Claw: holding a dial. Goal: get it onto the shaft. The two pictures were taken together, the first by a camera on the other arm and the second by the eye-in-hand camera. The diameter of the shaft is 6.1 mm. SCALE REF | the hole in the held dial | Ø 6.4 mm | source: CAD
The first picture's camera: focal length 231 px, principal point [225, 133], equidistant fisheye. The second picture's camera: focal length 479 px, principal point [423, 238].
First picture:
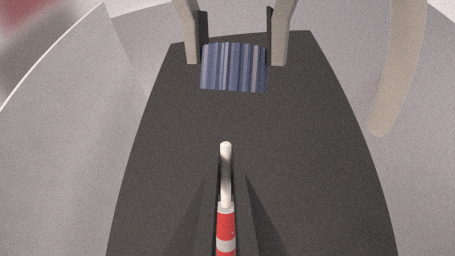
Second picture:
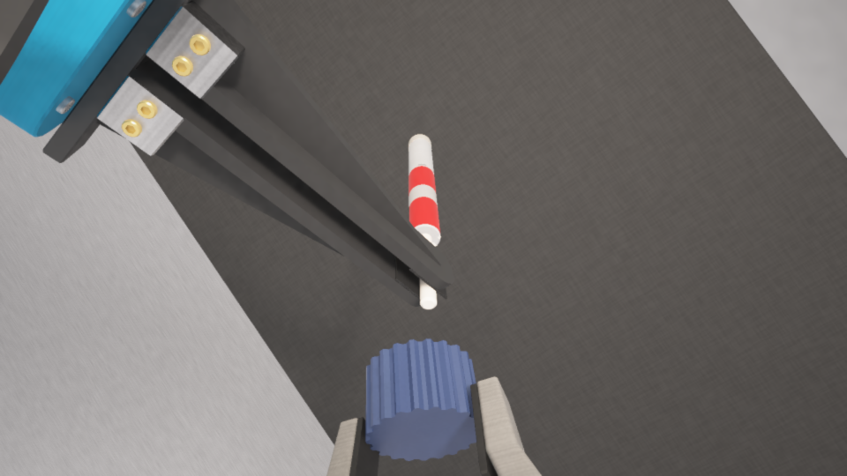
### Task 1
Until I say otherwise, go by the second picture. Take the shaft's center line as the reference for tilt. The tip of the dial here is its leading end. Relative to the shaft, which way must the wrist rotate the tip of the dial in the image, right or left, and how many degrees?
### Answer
Right, 3 degrees
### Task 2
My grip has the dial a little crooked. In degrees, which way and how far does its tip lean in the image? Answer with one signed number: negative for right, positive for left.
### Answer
3°
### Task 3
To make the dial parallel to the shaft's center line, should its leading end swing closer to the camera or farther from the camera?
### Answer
Farther
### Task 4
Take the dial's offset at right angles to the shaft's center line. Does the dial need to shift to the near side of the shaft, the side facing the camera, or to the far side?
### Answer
near
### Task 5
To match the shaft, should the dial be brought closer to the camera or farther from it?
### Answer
Closer
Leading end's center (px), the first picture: [233, 90]
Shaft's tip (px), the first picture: [225, 142]
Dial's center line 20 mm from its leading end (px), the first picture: [236, 52]
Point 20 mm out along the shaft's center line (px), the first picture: [225, 108]
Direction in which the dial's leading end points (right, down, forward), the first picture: [-0.07, 0.98, 0.19]
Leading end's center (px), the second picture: [419, 370]
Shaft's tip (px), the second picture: [428, 304]
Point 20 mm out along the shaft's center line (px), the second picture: [430, 344]
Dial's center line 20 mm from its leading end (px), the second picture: [424, 430]
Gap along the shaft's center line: 29.8 mm
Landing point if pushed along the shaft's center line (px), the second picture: [417, 307]
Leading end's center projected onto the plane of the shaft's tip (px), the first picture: [232, 144]
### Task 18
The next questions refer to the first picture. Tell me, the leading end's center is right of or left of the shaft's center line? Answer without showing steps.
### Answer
Right
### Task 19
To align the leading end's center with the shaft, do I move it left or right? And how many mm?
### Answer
Left, 3.9 mm
